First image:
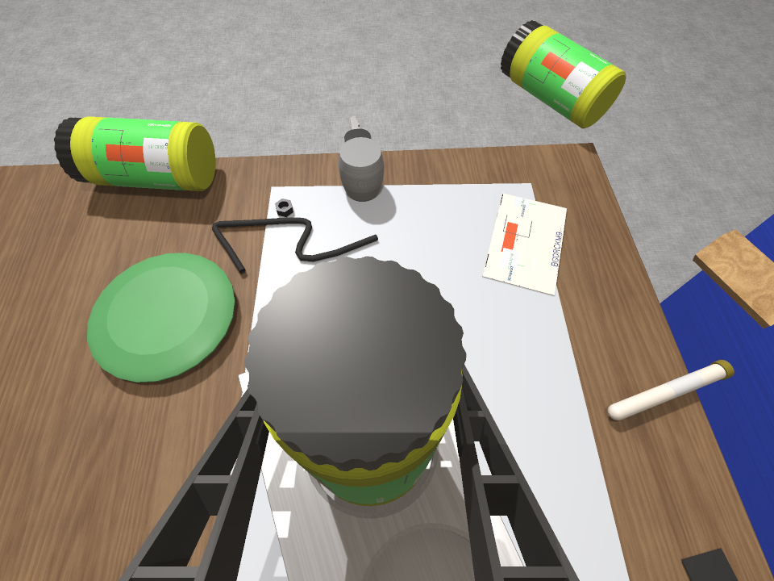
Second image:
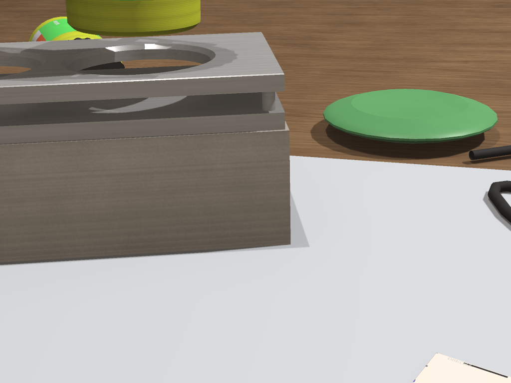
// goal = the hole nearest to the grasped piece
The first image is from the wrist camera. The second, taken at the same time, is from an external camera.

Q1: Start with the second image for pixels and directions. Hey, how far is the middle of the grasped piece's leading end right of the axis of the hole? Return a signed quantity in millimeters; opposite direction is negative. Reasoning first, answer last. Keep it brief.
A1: Leading end at (135, 25), hole at (139, 57)
Gap along the axis ≈ 13.1 mm
Pushed straight in, it lands at (137, 57)
Its miss has a component of 1.4 px left
Scale that way ≈ 2.46 px/mm
Offset = 1.4 / 2.46 = 0.6 mm
So: -0.6
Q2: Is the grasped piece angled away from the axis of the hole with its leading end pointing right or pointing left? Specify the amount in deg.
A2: 2° left
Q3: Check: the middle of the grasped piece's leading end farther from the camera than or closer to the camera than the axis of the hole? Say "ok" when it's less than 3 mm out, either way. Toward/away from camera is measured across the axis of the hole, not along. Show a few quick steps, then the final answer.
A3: Leading end at (135, 25), hole at (139, 57)
Gap along the axis ≈ 13.1 mm
Pushed straight in, it lands at (137, 57)
Its miss has a component of 0.2 px farther from the camera
Scale that way ≈ 0.48 px/mm
Offset = 0.2 / 0.48 = 0.4 mm
So: ok
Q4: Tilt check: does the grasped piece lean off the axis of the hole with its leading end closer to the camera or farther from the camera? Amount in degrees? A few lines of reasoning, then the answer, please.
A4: If it were straight, the grasped piece would be seen about 81° from end-on
It's seen about 81° from end-on
Its tail end leans 81 - 81 = 0°
So: 0°
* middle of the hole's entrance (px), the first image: (371, 441)
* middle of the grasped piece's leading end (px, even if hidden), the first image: (370, 438)
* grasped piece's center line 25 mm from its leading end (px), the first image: (368, 425)
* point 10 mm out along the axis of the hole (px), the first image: (371, 438)
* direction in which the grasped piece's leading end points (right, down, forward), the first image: [0.00, 0.51, 0.86]
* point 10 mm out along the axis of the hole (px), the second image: (137, 33)
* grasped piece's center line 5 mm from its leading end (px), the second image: (134, 13)
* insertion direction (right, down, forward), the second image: [0.03, 0.93, 0.37]
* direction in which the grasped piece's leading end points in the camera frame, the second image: [-0.01, 0.93, 0.38]
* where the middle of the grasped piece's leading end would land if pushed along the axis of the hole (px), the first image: (371, 443)
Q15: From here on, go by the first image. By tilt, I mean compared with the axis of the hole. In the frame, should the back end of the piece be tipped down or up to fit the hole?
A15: down
